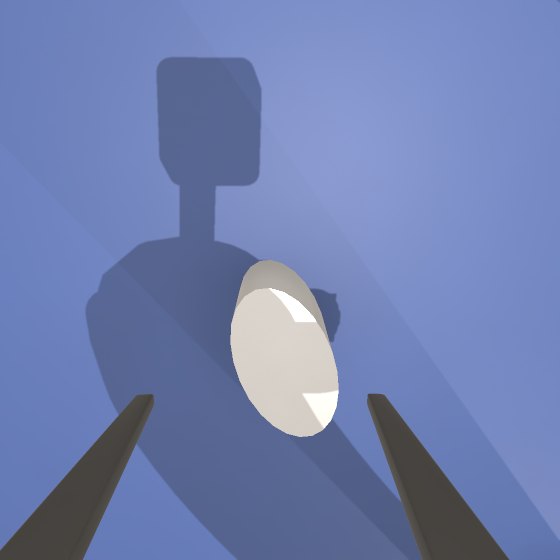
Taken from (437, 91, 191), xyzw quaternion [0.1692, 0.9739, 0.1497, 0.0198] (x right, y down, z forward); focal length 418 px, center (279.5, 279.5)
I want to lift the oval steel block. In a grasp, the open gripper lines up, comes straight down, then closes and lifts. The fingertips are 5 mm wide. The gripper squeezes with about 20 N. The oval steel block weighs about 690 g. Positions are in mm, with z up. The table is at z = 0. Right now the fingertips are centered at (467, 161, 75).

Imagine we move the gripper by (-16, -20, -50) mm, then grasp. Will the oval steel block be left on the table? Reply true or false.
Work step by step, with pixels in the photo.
Open fingertips: (200, 279) and (364, 279)
Their height above the table: 25 mm
Way in: clear.
The fingers overlap it by 17 mm from their tips.
They meet a corner or a slope.
That's too steep for friction to hold.
Answer: true

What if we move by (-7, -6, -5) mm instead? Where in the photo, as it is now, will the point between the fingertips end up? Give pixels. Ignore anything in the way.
(274, 369)

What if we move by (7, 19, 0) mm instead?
(261, 451)

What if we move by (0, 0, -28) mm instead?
(263, 357)

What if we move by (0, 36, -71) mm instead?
(289, 378)
